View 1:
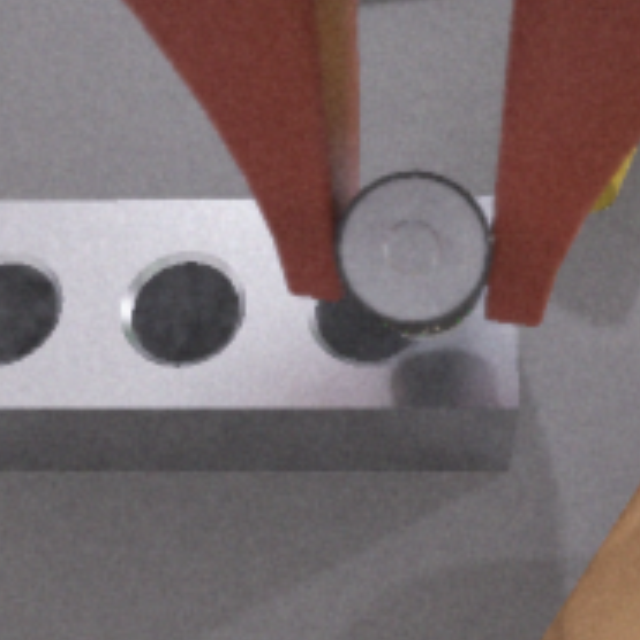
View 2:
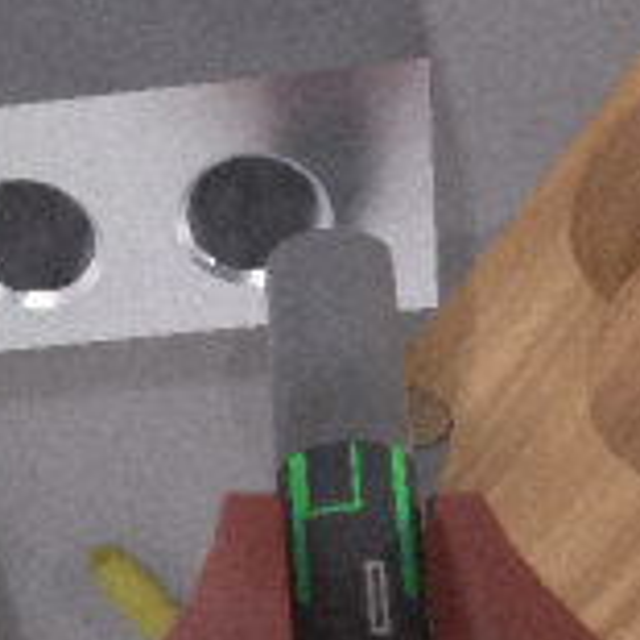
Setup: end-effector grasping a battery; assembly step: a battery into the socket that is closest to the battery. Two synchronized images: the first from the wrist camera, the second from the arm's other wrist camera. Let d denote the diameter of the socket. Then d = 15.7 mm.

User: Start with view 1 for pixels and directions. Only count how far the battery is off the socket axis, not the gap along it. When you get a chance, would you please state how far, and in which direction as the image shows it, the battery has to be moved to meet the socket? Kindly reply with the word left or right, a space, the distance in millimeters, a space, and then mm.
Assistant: left 8.0 mm
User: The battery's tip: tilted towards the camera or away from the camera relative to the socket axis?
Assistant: away
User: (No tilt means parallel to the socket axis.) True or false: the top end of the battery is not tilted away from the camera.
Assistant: True
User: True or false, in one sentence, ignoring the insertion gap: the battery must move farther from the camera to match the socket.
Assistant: True, it must move farther from the camera.
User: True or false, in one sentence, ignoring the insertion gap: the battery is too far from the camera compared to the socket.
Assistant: False, it is not too far from the camera.
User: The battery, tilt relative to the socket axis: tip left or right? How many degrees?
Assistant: 2 degrees right
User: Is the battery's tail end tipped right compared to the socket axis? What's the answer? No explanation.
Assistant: no
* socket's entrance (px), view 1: (369, 306)
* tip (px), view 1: (425, 287)
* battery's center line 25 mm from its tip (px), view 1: (420, 272)
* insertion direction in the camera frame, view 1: [0.05, 0.46, 0.89]
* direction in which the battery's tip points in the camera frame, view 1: [0.05, 0.13, 0.99]
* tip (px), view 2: (328, 263)
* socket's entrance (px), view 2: (253, 221)
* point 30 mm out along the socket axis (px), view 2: (254, 396)
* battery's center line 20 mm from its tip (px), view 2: (341, 425)
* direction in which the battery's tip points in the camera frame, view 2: [-0.05, -0.91, 0.41]
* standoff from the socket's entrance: 8.3 mm
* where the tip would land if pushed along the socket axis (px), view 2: (325, 219)
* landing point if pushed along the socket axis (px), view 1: (427, 311)
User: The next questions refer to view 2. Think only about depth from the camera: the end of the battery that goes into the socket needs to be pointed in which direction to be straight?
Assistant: Away from the camera
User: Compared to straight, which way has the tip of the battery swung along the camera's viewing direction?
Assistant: Toward the camera
